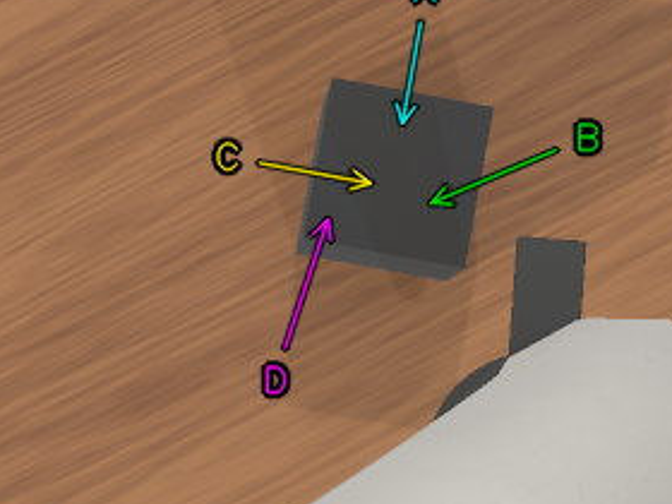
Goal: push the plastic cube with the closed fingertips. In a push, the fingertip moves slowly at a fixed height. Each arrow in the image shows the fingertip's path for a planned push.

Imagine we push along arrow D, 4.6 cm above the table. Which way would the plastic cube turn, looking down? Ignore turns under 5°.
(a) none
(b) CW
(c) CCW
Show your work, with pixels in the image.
The push goes from (285, 348) to (327, 219).
In the image, it goes mostly up.
The center of mass is at (391, 182). Projected to the push's height, it's at (396, 175).
The push's line passes left of the center of mass.
Pushing up, left of the center of mass, turns it clockwise.
Answer: b
